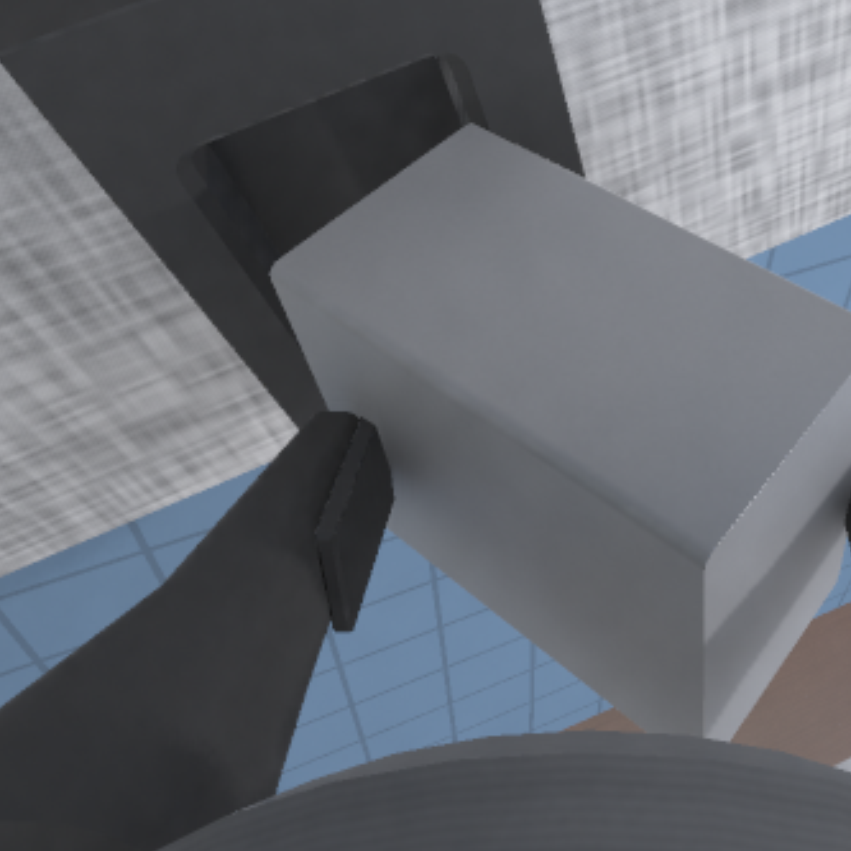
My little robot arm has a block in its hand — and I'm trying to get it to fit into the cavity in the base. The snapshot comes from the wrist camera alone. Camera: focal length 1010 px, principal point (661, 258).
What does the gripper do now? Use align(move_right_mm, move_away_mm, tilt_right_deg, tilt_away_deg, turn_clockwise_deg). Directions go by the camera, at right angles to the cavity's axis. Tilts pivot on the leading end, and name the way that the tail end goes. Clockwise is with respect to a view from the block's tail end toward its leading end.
align(0.6, -0.2, -28, 1, -8)
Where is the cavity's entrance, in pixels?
(394, 250)
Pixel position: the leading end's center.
(424, 338)
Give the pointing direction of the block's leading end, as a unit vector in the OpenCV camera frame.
[-0.80, -0.42, 0.44]
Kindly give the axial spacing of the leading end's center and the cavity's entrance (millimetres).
17.3 mm
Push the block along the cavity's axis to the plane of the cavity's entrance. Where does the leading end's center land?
(390, 253)
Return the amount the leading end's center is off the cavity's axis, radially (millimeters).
0.6 mm
